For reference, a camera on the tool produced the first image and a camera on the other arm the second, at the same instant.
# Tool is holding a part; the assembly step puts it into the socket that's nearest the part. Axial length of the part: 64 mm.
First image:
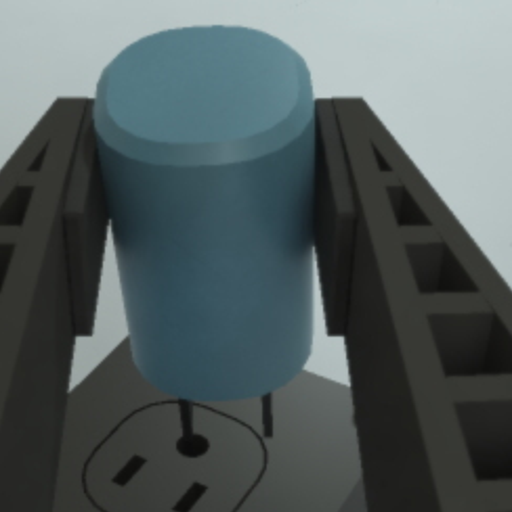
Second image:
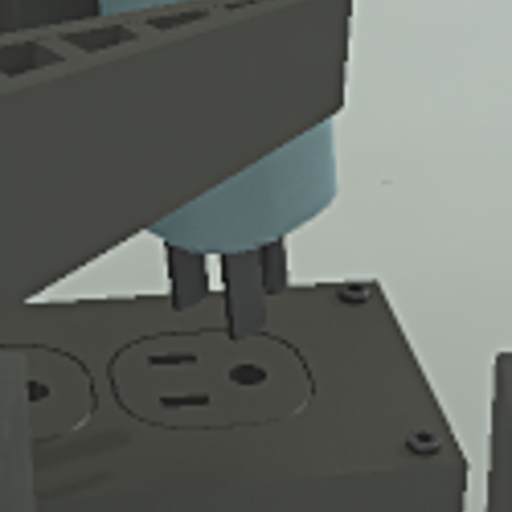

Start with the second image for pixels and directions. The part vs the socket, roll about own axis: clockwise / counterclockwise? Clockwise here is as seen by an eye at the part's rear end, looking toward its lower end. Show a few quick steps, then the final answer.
Across its lower end, its midline runs from (204, 326) to (284, 281)
Matched to the socket, that would run from (191, 313) to (298, 294)
So it's rolled about 31° counterclockwise
Answer: Counterclockwise
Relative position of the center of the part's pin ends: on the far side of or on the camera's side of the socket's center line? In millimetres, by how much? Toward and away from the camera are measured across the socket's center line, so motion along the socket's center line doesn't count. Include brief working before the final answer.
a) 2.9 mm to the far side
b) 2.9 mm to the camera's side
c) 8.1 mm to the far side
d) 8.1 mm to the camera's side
The second image: lower end at (245, 303), socket at (210, 377)
The first image: lower end at (227, 401), socket at (175, 465)
Let g be the gap along the axis, d the offset away from the second image's camera, and s the offset to the right in the second image
s ≈ 5.0 mm
In the second image it looks 11.2 mm out along the axis: 0.85 g + 0.52 d = 11.2
In the first image it looks 9.2 mm across the axis (right is positive): -0.69 d + 0.72 s = 9.2
Solving: g = 18.1 mm, d = -8.1 mm
Answer: d
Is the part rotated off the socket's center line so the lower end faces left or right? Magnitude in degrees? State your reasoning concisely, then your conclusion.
Lower end at (245, 303)
20 mm back along its center line: (232, 188)
If it were straight, that would be at (248, 184)
The difference has a component of 16.2 px left
At about 6.87 px/mm, that's 16.2 / 6.87 = 2.4 mm
Its rear end leans asin(2.4 / 20) = 7° that way, so its lower end points right
Answer: 7 deg right
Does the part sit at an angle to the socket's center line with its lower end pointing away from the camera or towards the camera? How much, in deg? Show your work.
If it were straight, the part would be seen about 60° from end-on
It's seen about 58° from end-on
Its rear end leans 60 - 58 = 2° towards the camera, so its lower end points away from the camera
Answer: 2 deg away
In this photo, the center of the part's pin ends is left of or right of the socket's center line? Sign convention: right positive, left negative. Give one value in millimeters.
5.0
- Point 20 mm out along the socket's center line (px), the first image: (170, 386)
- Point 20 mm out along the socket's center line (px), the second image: (213, 266)
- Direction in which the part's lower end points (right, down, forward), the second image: [0.09, 0.81, 0.58]
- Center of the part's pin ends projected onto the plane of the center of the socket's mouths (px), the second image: (241, 405)
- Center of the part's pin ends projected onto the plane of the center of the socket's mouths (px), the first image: (228, 472)
